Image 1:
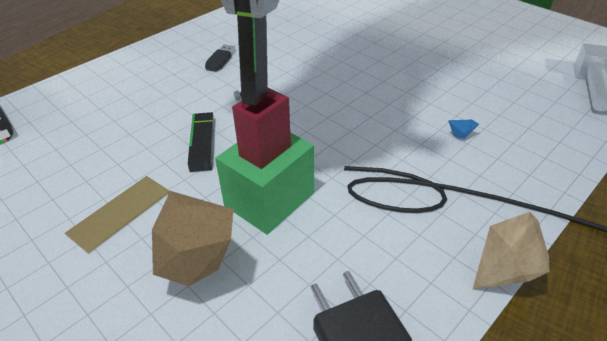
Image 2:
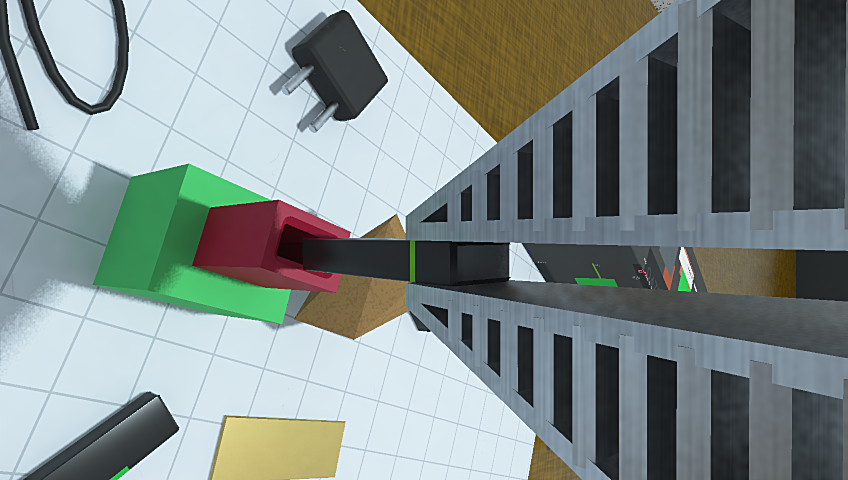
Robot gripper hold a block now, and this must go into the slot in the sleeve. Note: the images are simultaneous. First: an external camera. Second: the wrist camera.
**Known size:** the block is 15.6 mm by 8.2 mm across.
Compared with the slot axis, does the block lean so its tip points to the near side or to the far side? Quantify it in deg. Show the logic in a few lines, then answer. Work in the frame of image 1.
If it were straight, the block would be seen about 55° from end-on
It's seen about 65° from end-on
Its rear end leans 65 - 55 = 10° to the far side, so its tip points to the near side
Answer: 10° to the near side
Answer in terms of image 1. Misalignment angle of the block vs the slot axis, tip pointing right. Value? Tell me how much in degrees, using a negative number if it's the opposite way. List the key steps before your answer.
Tip at (255, 99)
30 mm back along its center line: (253, 44)
If it were straight, that would be at (249, 48)
The difference has a component of 3.6 px right
At about 2.06 px/mm, that's 3.6 / 2.06 = 1.7 mm
Its rear end leans asin(1.7 / 30) = 3° that way, so its tip points left
Answer: -3
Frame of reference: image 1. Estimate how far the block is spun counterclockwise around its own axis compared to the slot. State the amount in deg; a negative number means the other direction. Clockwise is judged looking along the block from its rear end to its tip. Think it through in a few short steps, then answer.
Across its tip, its midline runs from (248, 98) to (261, 100)
Matched to the slot, that would run from (250, 97) to (260, 101)
So it's rolled about 19° counterclockwise
Answer: 19
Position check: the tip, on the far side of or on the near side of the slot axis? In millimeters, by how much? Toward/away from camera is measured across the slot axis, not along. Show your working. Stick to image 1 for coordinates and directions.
Image 1: tip at (255, 99), slot at (260, 101)
Image 2: tip at (327, 253), slot at (309, 248)
Let g be the gap along the axis, d the offset away from image 1's camera, and s the offset to the right in image 1
s ≈ -2.9 mm
In image 1 it looks 1.4 mm out along the axis: 0.82 g + 0.58 d = 1.4
In image 2 it looks 4.8 mm out along the axis: 0.61 g - 0.7 d - 0.38 s = 4.8
Solving: g = 3.4 mm, d = -2.3 mm
Answer: 2.3 mm to the near side
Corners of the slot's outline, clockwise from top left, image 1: (244, 105), (265, 92), (277, 98), (256, 112)
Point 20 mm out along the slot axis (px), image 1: (257, 69)
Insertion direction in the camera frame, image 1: [0.02, 0.73, 0.68]
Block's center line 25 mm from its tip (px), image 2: (381, 256)
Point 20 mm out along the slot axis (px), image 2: (360, 247)
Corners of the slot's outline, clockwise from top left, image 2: (289, 222), (335, 242), (328, 272), (280, 255)
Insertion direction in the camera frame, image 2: [-0.76, 0.02, 0.65]
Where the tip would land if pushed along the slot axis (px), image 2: (319, 253)
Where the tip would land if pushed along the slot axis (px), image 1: (255, 105)
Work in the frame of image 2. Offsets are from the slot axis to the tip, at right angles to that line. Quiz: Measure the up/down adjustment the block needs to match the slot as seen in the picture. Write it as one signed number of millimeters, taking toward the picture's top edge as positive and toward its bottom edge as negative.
+1.4 mm
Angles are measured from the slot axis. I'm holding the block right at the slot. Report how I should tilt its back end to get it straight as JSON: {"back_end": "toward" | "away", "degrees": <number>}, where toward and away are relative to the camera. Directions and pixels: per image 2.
{"back_end": "away", "degrees": 10}
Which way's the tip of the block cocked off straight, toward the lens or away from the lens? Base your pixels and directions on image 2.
Away
